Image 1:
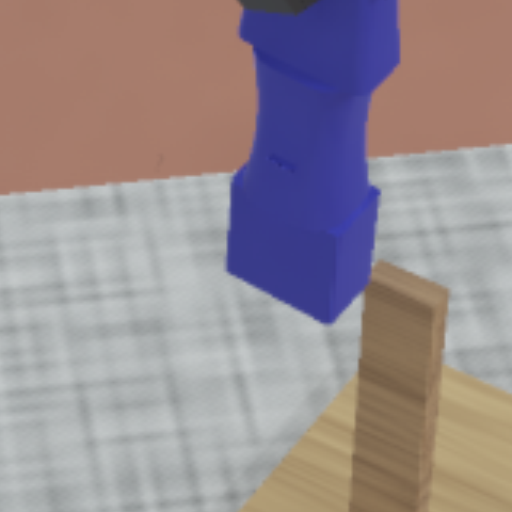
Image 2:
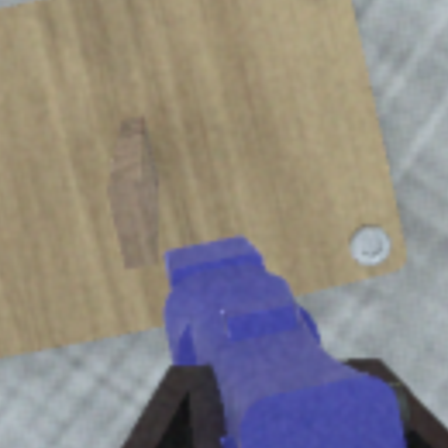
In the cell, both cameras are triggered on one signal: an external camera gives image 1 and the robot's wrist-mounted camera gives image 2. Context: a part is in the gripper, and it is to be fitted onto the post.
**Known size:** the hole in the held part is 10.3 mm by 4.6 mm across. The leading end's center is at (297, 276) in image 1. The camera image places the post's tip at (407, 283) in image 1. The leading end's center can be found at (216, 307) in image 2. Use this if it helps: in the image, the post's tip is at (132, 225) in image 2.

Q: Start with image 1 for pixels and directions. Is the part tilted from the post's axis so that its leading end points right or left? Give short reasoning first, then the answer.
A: Leading end at (297, 276)
30 mm back along its center line: (314, 93)
If it were straight, that would be at (306, 78)
The difference has a component of 8.8 px right
At about 9.11 px/mm, that's 8.8 / 9.11 = 1.0 mm
Its rear end leans asin(1.0 / 30) = 2° that way, so its leading end points left
Answer: left
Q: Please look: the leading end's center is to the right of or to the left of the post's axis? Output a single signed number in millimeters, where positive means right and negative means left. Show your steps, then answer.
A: Leading end at (297, 276), post at (407, 283)
Gap along the axis ≈ 0.8 mm
Pushed straight on, it lands at (297, 281)
Its miss has a component of 109.8 px left
Scale that way ≈ 8.55 px/mm
Offset = 109.8 / 8.55 = 12.8 mm
Answer: -12.8
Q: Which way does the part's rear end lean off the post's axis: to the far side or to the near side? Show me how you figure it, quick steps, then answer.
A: If it were straight, the part would be seen about 47° from end-on
It's seen about 42° from end-on
Its rear end leans 47 - 42 = 5° to the near side, so its leading end points to the far side
Answer: near side
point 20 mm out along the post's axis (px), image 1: (417, 154)
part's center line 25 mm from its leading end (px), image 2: (239, 349)
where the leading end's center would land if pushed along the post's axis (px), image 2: (215, 306)
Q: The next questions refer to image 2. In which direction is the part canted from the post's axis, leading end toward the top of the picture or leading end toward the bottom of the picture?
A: down
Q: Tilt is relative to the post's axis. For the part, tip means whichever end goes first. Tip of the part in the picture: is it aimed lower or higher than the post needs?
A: lower
